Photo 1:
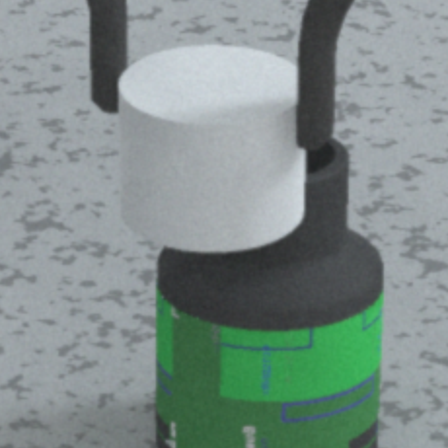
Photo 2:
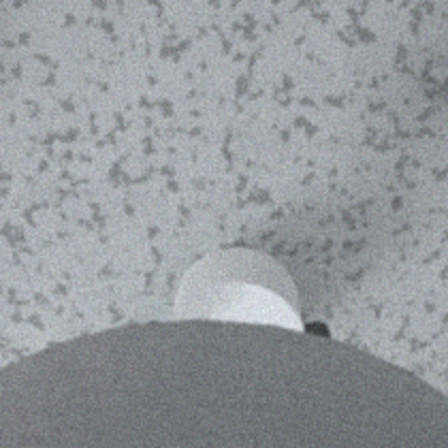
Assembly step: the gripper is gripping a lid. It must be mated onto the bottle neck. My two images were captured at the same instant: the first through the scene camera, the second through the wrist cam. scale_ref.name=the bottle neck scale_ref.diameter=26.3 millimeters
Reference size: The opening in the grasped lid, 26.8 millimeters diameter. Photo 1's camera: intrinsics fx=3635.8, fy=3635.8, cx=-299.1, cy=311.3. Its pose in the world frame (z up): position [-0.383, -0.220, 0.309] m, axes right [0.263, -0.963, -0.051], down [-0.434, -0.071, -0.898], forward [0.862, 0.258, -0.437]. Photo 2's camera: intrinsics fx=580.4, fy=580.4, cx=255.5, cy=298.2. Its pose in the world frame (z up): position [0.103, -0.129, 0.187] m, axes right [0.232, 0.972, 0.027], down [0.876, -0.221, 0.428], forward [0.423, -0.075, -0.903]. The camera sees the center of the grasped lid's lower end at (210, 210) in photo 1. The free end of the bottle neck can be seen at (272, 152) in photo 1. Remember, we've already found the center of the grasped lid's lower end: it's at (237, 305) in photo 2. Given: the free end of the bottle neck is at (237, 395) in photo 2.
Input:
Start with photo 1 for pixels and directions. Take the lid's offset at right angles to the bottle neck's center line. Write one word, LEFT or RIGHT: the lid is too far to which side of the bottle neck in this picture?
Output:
LEFT
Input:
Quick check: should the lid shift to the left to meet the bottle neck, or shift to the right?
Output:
It should shift to the right.
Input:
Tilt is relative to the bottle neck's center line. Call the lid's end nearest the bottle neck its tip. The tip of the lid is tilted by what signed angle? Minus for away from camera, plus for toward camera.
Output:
-3°
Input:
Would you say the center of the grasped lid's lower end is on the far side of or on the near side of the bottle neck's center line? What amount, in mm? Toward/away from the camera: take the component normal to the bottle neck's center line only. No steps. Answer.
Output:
26 mm to the near side
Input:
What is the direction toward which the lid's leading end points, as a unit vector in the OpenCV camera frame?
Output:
[0.05, 0.88, 0.48]
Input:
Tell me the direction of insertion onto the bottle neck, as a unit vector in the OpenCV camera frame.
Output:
[0.05, 0.90, 0.44]
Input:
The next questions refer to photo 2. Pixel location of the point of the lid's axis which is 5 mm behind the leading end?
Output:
(236, 313)
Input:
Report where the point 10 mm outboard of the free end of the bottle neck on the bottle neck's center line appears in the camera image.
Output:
(237, 418)
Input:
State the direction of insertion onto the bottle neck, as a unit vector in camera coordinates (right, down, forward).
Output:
[-0.03, -0.43, 0.90]
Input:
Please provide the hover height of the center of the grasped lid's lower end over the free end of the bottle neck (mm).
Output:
1
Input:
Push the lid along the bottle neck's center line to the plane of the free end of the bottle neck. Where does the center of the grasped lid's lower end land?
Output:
(237, 303)
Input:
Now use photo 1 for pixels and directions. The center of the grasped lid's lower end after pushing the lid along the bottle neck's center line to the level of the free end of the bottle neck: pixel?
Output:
(210, 214)
